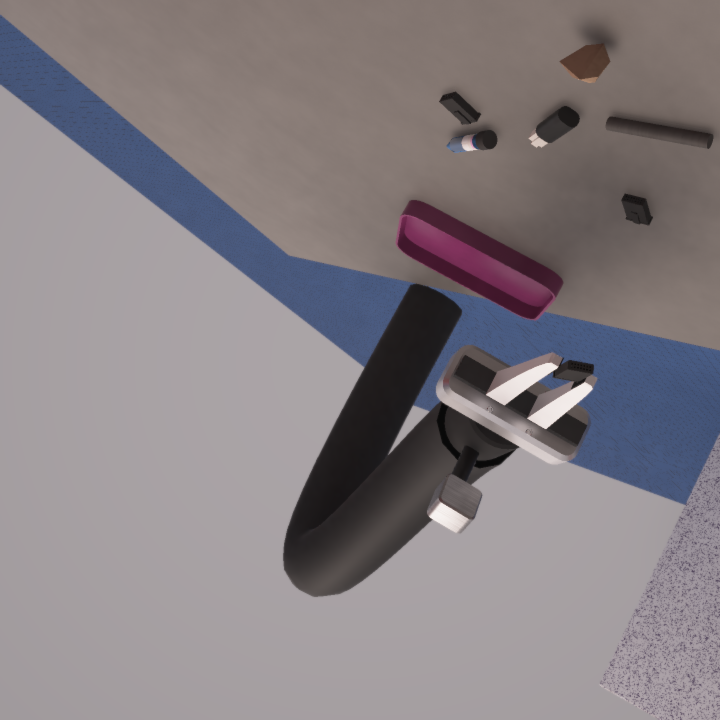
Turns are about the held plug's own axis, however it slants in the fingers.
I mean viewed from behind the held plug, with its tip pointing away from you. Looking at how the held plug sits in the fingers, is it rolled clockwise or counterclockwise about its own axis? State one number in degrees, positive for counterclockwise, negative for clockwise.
-20
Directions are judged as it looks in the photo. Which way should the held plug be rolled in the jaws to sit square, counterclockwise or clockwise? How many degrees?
20° clockwise
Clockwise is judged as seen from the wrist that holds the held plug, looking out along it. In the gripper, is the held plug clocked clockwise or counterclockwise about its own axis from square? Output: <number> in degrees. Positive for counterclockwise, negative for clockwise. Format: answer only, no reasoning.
-20
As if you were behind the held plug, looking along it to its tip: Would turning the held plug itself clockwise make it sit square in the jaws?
no
